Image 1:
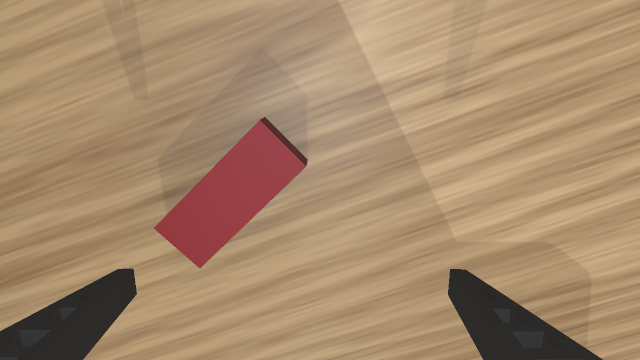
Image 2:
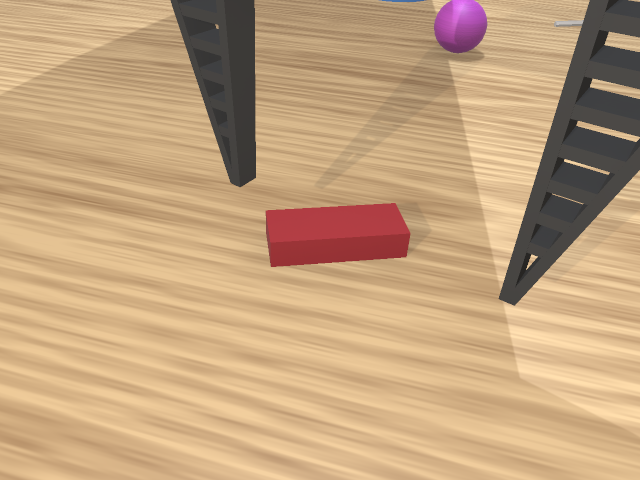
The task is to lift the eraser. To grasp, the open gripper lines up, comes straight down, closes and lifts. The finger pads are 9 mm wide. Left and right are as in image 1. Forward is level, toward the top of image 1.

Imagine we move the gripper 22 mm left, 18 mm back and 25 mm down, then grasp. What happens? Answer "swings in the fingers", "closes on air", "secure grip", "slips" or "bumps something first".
closes on air

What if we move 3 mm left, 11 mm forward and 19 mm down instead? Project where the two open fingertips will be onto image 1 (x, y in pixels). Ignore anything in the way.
(148, 226) and (425, 226)

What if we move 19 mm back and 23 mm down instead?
(169, 294) and (425, 295)

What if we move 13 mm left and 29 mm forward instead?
(80, 191) and (413, 191)

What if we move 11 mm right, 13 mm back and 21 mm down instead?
(194, 283) and (456, 284)

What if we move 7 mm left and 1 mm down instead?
(114, 279) and (424, 279)
